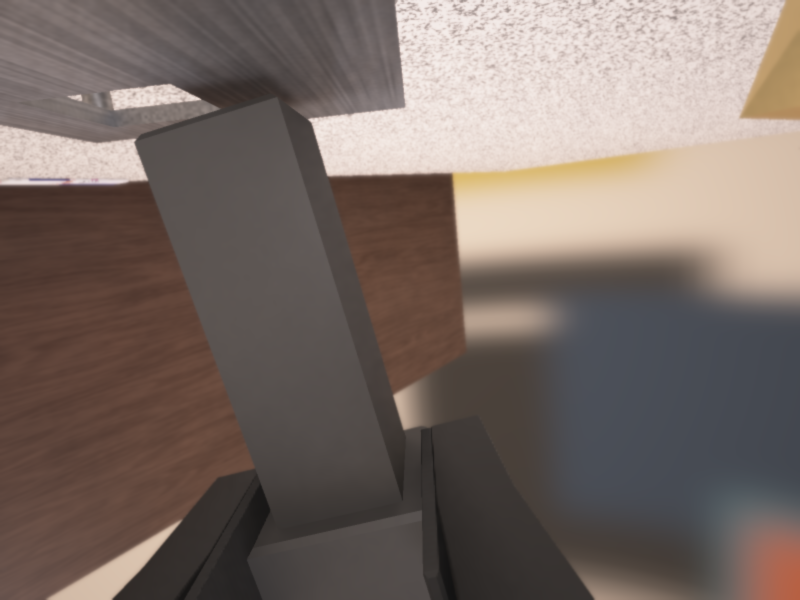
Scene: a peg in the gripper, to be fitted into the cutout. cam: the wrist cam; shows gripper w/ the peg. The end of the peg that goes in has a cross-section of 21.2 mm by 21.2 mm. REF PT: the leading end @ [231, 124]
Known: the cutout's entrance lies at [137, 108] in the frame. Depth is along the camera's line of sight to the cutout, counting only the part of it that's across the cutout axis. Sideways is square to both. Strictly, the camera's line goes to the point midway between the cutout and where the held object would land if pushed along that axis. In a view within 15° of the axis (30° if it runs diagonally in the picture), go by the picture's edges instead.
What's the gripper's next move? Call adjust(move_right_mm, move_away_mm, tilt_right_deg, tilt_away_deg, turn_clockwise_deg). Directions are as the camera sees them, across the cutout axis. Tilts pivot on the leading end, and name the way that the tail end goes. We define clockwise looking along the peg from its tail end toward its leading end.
adjust(-13.2, 5.6, -9, 4, 0)
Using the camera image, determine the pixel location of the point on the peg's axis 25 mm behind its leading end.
[281, 275]
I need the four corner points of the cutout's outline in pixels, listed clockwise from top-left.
[16, 102], [169, 83], [230, 113], [114, 127]
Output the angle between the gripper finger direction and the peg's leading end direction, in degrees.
90
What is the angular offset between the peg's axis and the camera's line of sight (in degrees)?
77
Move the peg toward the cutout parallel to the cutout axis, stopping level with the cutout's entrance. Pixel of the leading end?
[227, 98]
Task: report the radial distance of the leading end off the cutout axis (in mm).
14.3
